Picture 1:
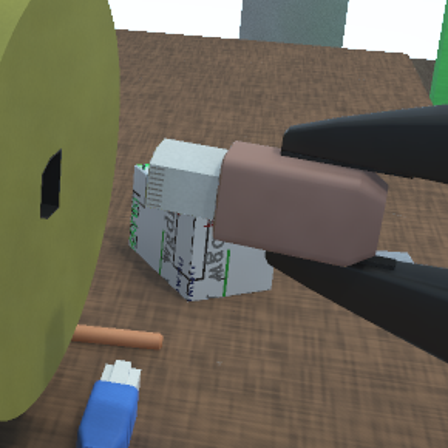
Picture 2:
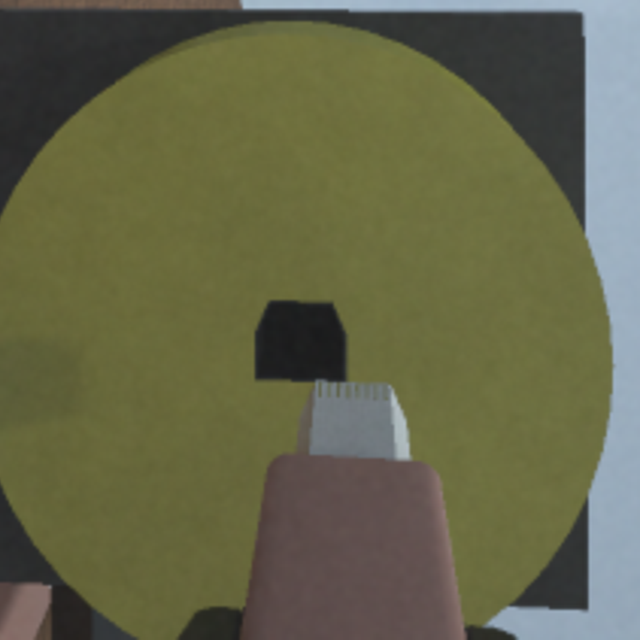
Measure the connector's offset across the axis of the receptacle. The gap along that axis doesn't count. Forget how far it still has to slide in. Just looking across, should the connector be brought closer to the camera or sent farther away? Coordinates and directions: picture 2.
farther away
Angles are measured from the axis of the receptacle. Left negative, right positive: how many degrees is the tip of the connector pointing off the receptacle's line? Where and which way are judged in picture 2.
1.5°
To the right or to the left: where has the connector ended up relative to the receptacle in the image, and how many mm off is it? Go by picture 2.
To the right, 9 mm
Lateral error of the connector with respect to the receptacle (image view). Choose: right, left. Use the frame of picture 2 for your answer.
Right
